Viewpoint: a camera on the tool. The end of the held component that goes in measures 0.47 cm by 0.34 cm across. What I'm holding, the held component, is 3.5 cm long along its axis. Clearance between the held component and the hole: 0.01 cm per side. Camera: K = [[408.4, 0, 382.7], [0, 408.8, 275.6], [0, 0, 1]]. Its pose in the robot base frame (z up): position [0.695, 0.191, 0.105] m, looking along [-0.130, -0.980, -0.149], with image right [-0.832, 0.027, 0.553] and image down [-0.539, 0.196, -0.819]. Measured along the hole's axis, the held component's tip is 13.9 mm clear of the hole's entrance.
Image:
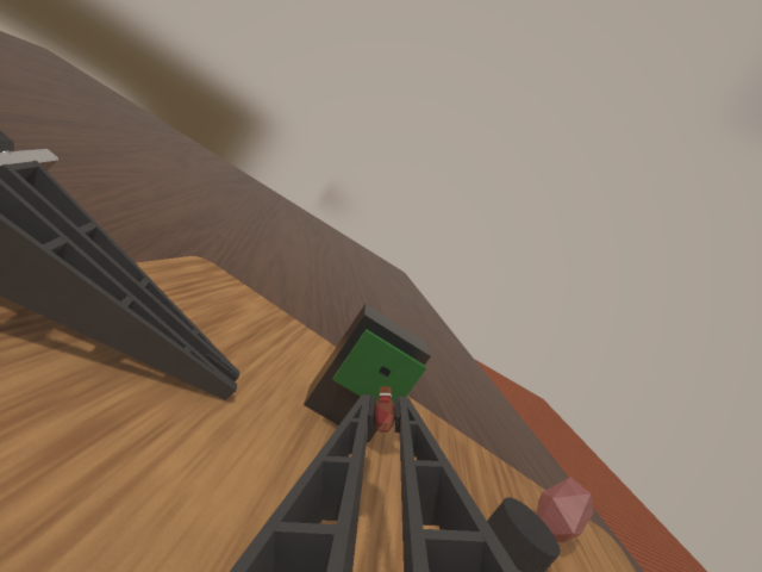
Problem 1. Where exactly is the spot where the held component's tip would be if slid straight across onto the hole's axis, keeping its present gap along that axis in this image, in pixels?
[385, 385]
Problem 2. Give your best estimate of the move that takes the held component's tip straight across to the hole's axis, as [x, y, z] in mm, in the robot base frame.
[0.9, 0.0, 1.7]
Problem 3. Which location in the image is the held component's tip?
[385, 389]
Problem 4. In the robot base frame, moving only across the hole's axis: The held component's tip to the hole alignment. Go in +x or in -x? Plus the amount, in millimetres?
0.9 mm +x
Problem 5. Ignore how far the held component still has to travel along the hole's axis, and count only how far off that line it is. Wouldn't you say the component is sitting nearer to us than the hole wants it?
No
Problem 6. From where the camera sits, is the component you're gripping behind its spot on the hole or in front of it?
Behind
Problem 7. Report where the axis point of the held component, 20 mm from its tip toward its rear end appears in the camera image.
[384, 409]
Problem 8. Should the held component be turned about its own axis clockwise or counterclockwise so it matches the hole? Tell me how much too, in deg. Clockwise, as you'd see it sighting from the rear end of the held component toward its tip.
Can't tell exactly from this view: somewhere between 40° clockwise and 10° clockwise. A closer look or another angle would help.
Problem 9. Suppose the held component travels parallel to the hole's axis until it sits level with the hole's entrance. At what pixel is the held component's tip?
[384, 375]
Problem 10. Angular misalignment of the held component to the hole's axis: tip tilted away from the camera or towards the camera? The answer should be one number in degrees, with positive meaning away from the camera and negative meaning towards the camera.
+6
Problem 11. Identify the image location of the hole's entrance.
[384, 371]
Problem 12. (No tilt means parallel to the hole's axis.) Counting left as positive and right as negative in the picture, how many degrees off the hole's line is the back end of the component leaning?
2°
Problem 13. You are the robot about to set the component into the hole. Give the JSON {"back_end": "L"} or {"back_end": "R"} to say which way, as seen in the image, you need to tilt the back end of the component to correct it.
{"back_end": "R"}
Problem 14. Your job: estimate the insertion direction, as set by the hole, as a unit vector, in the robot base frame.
[0.00, -1.00, 0.00]
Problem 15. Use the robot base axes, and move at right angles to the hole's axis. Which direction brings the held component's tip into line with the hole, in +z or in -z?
+z
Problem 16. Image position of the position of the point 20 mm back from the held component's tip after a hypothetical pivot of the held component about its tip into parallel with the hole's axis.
[387, 414]
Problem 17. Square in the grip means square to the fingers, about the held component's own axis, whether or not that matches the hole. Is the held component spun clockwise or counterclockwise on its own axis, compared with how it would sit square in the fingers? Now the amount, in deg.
Hard to tell from this view: probably between 12° clockwise and 18° counterclockwise. A closer look or another angle would help.
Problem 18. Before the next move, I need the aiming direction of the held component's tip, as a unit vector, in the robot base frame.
[-0.10, -0.99, -0.06]
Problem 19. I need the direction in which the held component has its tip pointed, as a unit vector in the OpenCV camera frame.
[0.02, -0.09, 1.00]
